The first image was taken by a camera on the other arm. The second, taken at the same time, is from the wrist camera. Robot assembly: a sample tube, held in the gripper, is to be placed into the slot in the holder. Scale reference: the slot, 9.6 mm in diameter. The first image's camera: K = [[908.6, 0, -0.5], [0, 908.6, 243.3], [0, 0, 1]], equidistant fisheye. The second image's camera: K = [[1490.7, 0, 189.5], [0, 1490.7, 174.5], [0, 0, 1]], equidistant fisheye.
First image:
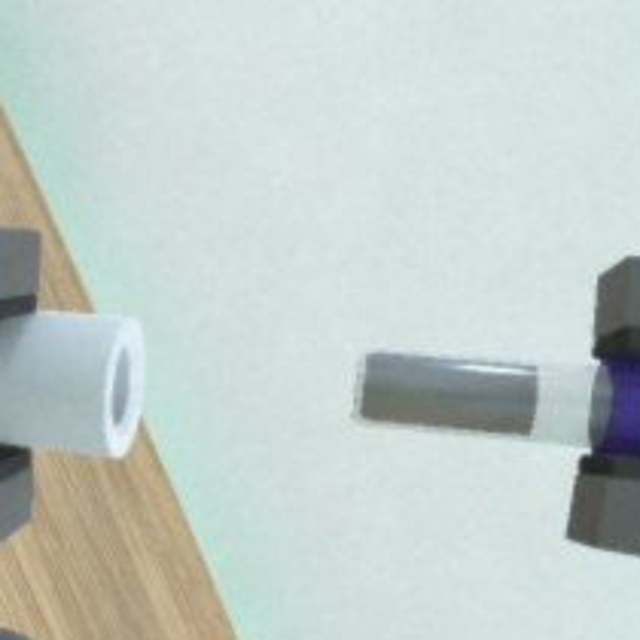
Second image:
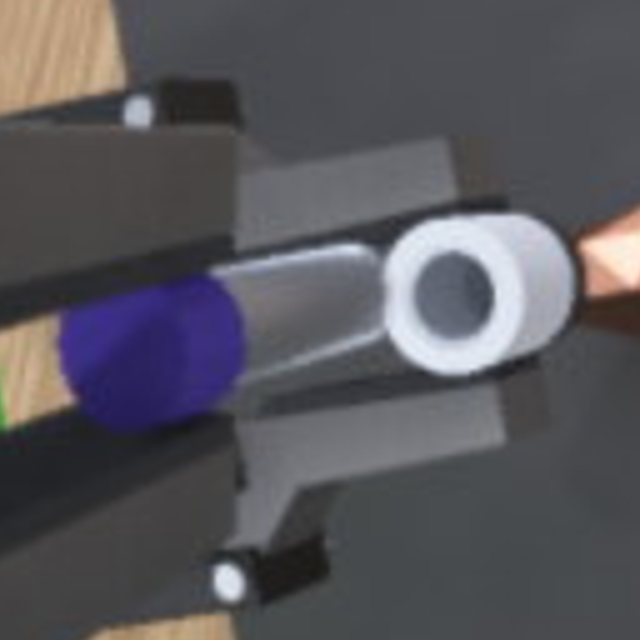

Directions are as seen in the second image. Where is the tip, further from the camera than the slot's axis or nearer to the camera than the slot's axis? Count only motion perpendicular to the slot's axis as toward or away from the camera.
nearer

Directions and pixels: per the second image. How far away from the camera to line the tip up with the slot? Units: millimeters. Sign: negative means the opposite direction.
2

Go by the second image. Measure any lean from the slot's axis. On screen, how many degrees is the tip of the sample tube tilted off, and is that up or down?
2°, up

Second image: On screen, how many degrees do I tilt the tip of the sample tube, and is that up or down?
2°, down

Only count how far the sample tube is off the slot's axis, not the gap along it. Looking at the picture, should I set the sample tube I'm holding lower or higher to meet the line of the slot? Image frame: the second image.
lower

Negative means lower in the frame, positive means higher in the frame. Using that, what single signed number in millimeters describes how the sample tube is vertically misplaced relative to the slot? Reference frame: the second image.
+2 mm
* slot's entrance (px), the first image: (126, 387)
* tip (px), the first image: (356, 384)
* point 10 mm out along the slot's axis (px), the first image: (211, 395)
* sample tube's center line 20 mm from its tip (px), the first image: (530, 400)
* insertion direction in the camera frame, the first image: [-0.91, -0.04, 0.41]
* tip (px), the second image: (356, 293)
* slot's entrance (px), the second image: (450, 296)
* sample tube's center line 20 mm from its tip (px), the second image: (241, 322)
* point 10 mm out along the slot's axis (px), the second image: (411, 304)
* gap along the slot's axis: 26 mm
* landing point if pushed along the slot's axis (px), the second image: (467, 273)
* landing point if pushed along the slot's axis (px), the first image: (132, 367)

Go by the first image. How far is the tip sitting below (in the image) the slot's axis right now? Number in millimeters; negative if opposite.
-2
